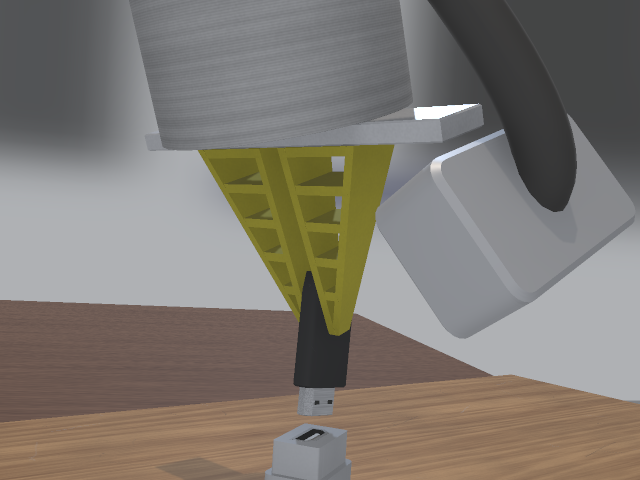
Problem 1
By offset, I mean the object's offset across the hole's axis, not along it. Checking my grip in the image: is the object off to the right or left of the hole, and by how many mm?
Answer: Right, 1 mm

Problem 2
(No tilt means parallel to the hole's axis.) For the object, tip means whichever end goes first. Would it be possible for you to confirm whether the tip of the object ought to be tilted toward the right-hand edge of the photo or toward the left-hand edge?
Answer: It ought to be tilted toward the right-hand edge.

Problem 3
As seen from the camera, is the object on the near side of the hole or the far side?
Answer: far

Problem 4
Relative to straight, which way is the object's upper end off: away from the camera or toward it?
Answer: Its upper end is off away from the camera.

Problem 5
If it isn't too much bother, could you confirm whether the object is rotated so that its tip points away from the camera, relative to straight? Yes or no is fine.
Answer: No
